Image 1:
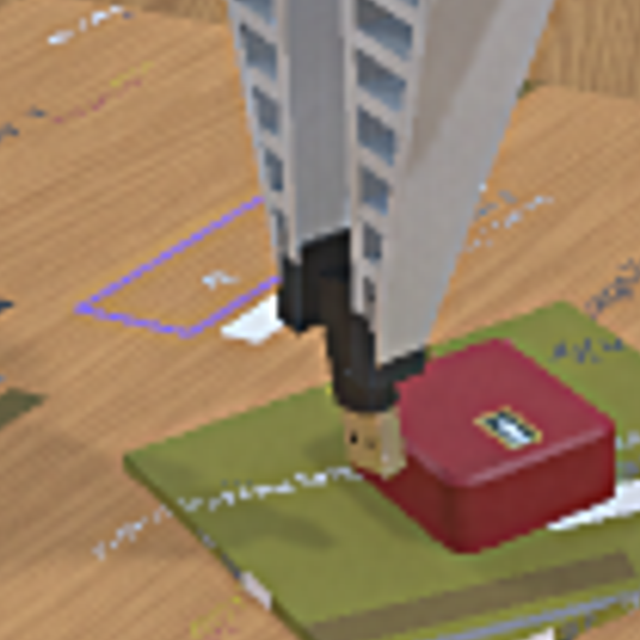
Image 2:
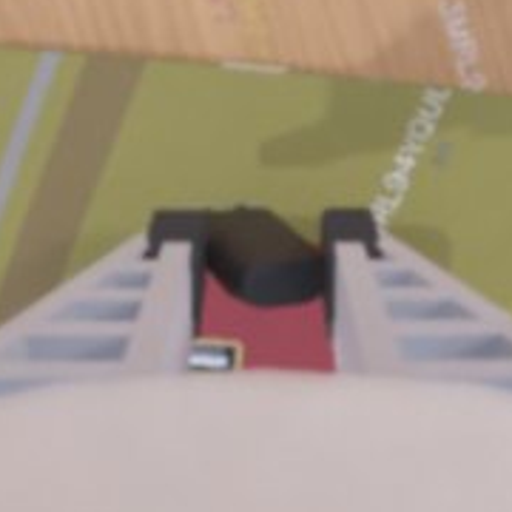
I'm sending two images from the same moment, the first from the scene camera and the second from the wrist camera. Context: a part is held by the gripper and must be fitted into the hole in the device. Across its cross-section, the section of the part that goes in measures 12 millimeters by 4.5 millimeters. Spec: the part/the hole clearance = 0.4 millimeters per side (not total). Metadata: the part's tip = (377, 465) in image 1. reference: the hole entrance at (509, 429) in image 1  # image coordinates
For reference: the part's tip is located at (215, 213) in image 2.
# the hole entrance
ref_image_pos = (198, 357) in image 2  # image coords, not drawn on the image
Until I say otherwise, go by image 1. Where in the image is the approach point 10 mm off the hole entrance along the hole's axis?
(507, 379)

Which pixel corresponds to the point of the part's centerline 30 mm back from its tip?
(351, 308)

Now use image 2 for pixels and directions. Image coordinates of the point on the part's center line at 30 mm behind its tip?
(269, 268)

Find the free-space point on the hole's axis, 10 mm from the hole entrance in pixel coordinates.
(204, 383)

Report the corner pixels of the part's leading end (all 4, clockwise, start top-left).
(177, 202), (251, 196), (251, 223), (178, 230)

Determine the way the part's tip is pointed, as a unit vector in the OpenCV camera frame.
[-0.28, -0.28, 0.92]

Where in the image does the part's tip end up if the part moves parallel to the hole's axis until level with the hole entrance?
(213, 208)

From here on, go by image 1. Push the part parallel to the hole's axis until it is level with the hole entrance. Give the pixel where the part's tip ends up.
(378, 478)

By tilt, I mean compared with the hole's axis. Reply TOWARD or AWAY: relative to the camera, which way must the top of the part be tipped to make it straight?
TOWARD

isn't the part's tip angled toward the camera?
yes

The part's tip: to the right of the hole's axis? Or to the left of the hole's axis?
left

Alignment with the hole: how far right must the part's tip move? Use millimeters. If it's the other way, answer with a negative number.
23.6

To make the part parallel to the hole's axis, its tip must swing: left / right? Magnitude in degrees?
left, 6°

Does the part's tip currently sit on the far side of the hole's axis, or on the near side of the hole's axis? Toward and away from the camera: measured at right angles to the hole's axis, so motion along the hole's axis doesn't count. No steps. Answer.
near side

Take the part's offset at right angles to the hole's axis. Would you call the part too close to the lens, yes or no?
Yes

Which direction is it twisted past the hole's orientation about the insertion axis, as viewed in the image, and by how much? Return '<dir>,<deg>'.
counterclockwise,7

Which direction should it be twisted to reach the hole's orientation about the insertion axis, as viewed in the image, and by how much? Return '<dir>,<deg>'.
clockwise,7

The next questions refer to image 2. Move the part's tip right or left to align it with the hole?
left

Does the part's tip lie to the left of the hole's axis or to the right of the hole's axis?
right
